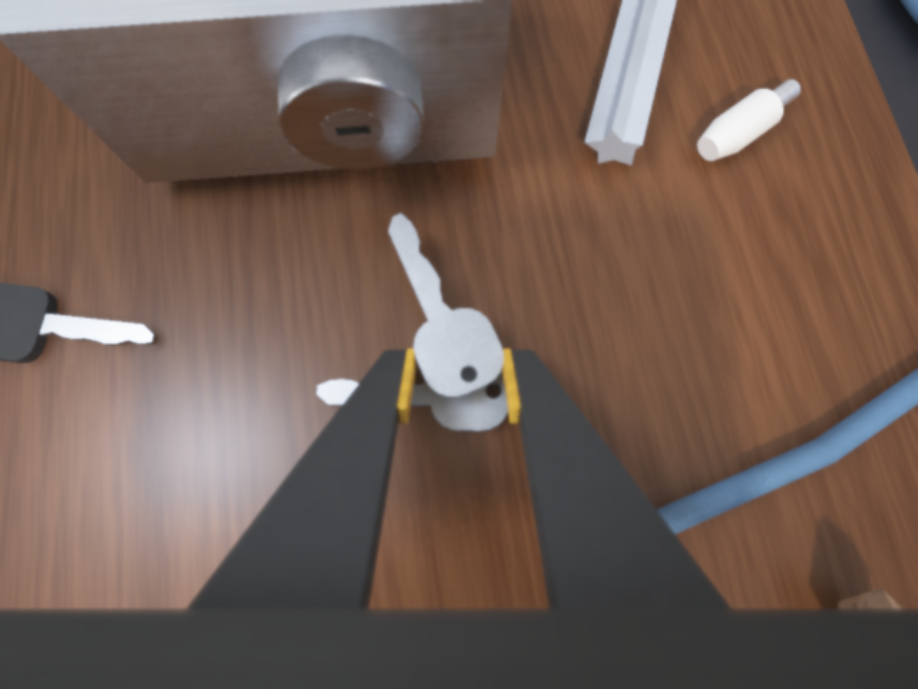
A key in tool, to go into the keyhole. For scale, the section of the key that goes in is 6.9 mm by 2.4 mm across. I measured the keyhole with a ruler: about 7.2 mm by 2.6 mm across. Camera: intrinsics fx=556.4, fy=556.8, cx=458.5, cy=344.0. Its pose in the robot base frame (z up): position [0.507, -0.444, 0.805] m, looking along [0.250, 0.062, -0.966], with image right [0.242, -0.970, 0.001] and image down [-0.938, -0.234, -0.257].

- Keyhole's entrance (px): [353, 130]
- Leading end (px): [397, 217]
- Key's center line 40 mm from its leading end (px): [463, 363]
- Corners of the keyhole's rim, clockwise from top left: [334, 127], [369, 125], [371, 133], [337, 135]
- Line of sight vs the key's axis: 65°
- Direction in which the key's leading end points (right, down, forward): [-0.40, -0.90, 0.18]

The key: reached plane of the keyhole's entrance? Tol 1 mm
No
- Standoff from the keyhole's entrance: 9 mm
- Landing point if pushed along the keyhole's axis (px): [395, 185]
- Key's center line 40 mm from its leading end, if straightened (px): [407, 375]

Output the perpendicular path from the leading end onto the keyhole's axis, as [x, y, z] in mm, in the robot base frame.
[-2.1, 6.1, 22.6]

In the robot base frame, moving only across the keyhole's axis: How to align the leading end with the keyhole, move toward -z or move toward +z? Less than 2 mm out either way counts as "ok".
+z

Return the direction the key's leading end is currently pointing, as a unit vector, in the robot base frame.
[0.79, 0.61, 0.05]

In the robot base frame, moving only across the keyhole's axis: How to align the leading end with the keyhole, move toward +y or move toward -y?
+y

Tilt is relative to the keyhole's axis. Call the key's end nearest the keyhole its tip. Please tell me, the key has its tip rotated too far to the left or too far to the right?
Too far to the left.

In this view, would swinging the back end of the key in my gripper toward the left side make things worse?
No

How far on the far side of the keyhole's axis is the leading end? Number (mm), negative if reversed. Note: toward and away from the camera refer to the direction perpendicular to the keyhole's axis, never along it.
22

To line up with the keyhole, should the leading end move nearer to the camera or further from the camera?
Nearer
